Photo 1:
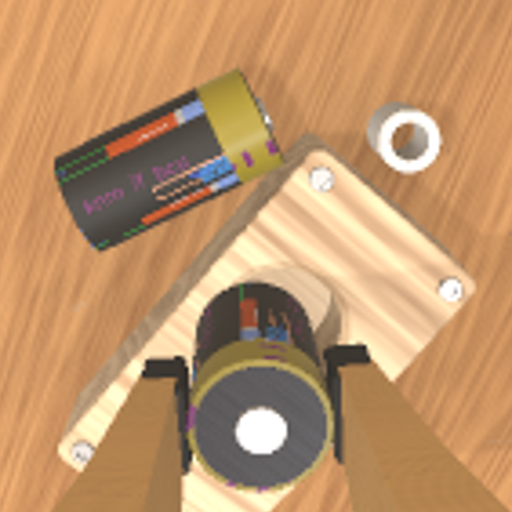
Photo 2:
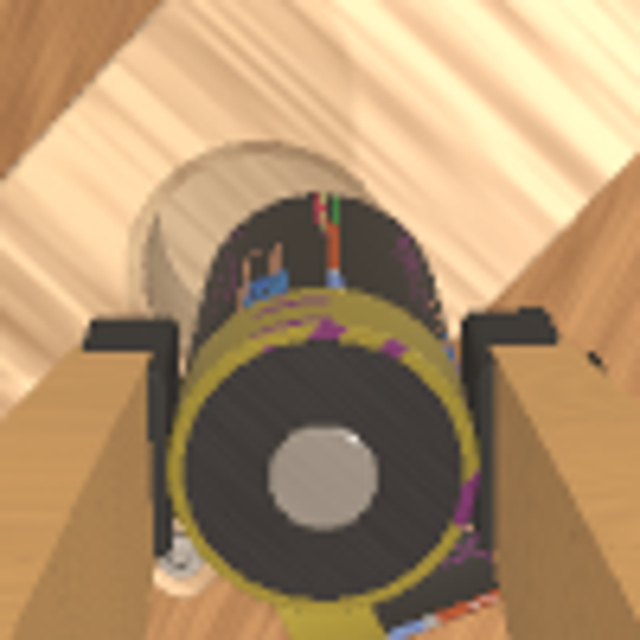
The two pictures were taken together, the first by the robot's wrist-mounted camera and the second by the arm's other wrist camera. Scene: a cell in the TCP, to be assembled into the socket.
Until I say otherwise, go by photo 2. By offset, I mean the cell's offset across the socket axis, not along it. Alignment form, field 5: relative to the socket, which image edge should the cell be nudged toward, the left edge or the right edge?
Left edge
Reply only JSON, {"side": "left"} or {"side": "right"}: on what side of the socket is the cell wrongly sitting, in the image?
{"side": "right"}
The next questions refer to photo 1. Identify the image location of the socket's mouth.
(282, 328)
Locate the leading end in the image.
(254, 337)
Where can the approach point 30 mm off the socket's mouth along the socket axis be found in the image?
(289, 375)
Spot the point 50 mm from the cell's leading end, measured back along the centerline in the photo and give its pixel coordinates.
(260, 428)
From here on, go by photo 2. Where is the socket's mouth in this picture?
(261, 277)
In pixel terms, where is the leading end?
(320, 307)
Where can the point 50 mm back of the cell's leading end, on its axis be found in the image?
(323, 474)
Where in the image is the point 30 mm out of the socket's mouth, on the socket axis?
(253, 357)
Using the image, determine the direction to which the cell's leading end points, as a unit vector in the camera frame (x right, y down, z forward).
[-0.01, -0.19, 0.98]
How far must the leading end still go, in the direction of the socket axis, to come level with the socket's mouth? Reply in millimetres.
Hard to tell from this far: roughly 2 to 23 mm. A closer look would help.
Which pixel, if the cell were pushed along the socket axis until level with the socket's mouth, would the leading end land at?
(319, 286)
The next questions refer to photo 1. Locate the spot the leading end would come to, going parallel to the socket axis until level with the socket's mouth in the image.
(253, 325)
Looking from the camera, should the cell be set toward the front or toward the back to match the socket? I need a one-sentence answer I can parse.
It should be set toward the back.
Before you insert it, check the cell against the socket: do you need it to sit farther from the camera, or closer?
Farther
